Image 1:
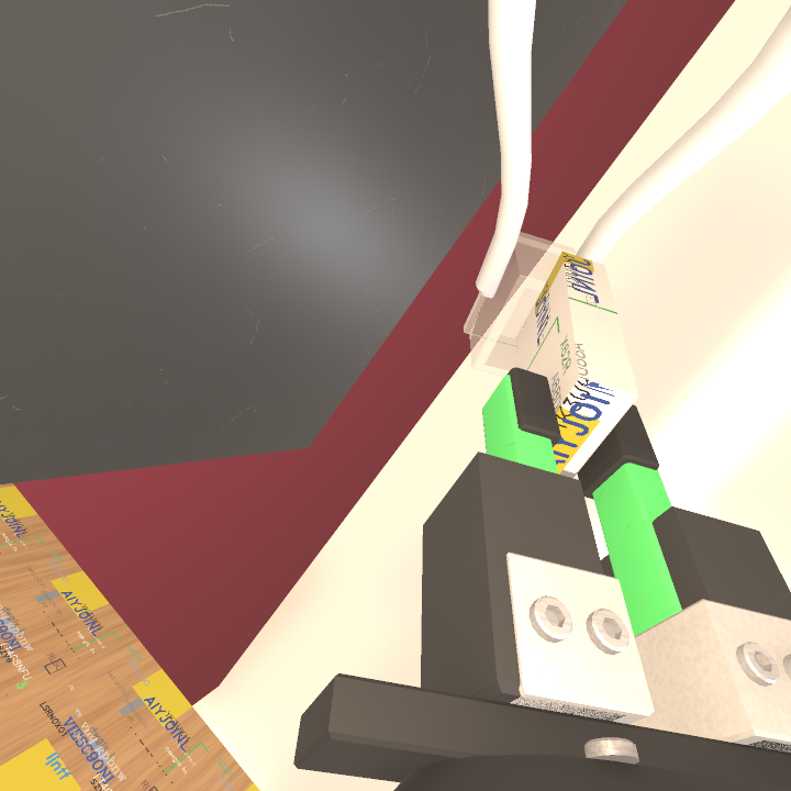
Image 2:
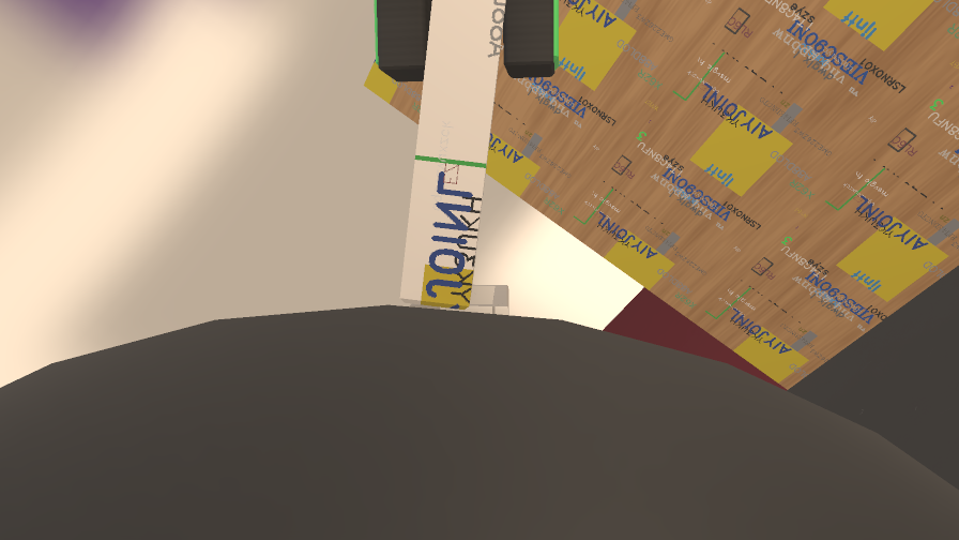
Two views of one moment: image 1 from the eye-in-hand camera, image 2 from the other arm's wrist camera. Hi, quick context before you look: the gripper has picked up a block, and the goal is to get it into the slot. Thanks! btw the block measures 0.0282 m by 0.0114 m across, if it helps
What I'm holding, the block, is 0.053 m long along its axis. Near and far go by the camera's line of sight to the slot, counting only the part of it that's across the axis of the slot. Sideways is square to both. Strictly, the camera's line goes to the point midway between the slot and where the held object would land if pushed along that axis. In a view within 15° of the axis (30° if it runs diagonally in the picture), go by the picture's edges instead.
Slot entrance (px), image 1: (522, 333)
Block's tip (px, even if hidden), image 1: (558, 302)
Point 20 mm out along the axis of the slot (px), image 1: (531, 379)
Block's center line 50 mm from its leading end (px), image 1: (571, 430)
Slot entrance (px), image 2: (463, 294)
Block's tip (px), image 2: (439, 295)
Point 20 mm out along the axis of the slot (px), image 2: (463, 193)
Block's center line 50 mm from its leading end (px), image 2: (471, 13)
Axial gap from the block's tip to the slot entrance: 1.5 mm
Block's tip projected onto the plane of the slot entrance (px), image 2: (439, 303)
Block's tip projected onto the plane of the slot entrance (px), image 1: (557, 299)
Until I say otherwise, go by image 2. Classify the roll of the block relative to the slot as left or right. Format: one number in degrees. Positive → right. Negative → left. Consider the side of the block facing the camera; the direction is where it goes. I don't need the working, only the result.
2
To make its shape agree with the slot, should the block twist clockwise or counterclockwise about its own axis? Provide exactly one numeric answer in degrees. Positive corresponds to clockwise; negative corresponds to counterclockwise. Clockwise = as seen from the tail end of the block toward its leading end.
2
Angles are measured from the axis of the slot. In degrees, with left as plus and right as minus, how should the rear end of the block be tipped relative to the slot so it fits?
+7°
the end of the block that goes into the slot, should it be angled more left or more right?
right
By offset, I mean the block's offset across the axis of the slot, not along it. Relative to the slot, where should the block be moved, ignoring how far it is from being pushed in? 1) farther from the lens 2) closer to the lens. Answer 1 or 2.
1
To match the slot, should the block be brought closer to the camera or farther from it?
Farther
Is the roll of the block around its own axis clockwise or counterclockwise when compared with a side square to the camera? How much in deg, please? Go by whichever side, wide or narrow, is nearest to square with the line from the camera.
Clockwise, 3°
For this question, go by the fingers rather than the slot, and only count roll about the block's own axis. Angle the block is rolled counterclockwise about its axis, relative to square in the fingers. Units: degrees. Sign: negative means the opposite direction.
6
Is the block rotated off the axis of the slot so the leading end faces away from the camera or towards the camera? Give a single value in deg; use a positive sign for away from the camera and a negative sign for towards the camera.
1
